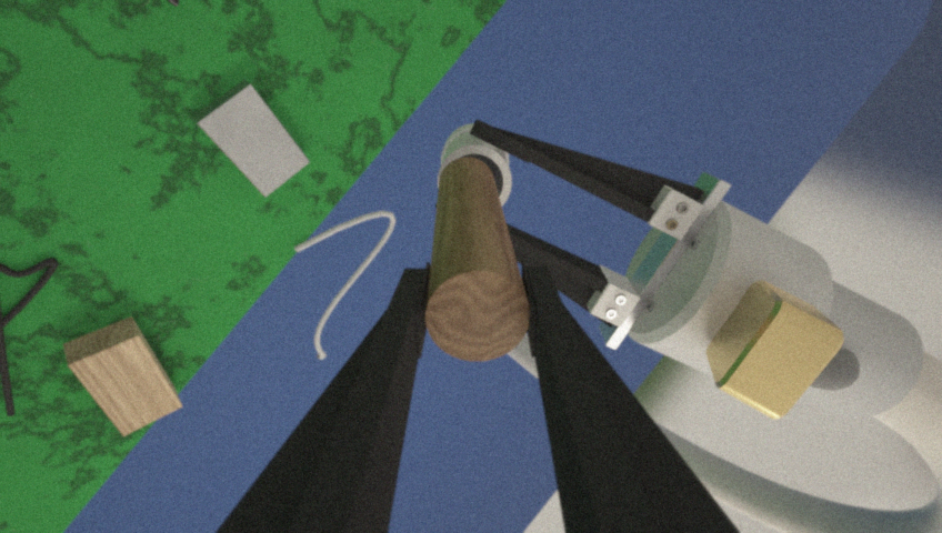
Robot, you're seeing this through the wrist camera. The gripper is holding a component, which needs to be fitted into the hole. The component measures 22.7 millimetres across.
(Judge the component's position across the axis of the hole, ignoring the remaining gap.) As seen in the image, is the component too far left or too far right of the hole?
Too far left
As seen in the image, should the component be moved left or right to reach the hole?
Right
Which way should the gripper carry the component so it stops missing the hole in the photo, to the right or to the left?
It should carry it to the right.
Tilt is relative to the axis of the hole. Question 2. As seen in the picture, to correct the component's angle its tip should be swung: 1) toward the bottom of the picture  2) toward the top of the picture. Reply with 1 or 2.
1
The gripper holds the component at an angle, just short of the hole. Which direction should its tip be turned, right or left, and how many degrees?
Right, 2.4 degrees
